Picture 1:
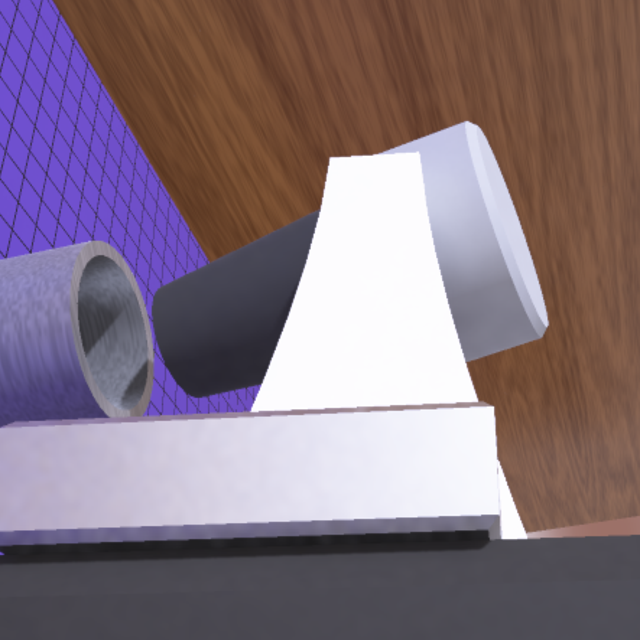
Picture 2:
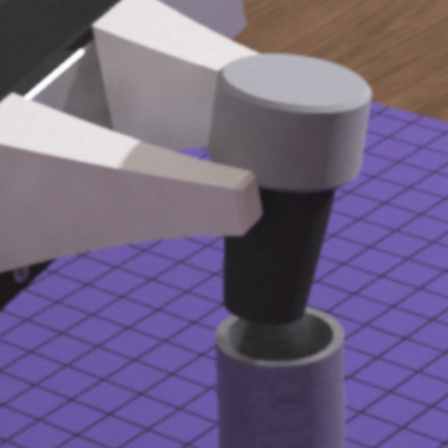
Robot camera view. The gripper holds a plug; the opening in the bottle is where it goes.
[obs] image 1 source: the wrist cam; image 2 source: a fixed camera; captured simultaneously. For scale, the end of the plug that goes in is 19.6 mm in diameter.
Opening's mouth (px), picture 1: (115,332)
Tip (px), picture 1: (182,341)
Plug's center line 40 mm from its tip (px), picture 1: (475,239)
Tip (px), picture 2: (264,306)
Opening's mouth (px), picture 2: (279,335)
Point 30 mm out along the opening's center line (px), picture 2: (276,189)
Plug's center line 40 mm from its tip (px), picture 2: (291,104)
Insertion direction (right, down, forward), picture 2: [0.07, 0.89, 0.45]
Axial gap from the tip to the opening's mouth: 7.5 mm
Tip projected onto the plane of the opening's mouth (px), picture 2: (264,342)
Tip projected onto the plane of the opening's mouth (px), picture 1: (127,351)
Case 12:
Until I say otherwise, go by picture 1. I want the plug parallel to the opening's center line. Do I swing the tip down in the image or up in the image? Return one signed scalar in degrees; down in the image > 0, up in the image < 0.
-8
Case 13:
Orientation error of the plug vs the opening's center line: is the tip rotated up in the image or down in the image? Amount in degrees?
Down, 8°
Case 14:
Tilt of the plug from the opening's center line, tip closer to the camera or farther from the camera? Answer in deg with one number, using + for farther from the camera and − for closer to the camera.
3
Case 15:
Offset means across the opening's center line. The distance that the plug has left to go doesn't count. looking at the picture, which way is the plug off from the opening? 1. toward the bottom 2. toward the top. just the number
1
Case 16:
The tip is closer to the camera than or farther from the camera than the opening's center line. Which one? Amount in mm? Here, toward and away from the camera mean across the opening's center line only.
Farther, 2.8 mm
